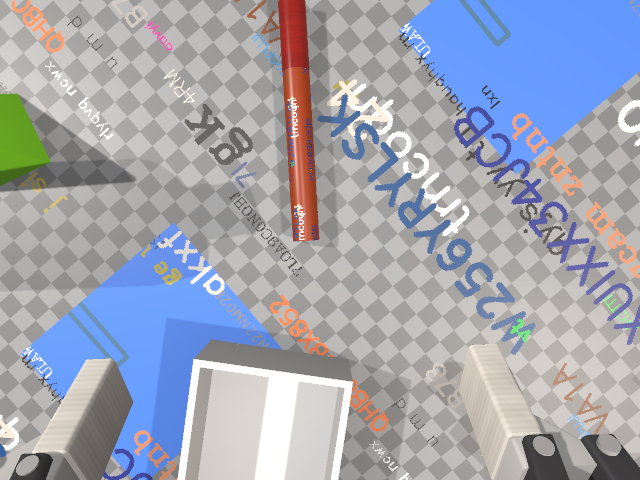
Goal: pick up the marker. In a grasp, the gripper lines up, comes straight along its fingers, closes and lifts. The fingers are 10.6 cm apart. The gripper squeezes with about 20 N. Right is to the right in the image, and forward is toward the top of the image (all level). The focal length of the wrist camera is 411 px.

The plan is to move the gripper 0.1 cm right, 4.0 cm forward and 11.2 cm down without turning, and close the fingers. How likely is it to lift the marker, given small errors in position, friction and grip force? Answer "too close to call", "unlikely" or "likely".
unlikely
